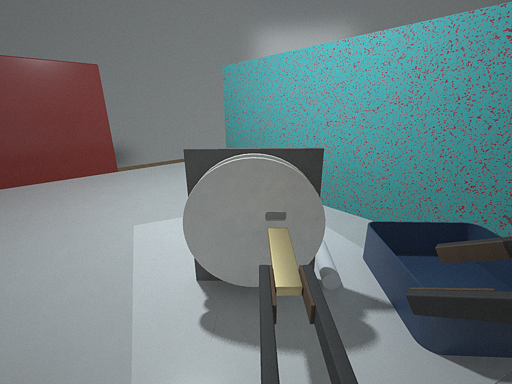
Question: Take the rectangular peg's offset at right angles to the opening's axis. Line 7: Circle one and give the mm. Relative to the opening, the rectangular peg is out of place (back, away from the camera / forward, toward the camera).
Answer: Back, away from the camera, 5 mm
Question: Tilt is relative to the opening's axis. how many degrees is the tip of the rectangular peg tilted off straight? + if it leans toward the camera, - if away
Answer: +4°
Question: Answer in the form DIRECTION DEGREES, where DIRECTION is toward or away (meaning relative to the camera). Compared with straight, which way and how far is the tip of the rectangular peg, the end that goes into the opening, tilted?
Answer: toward 4
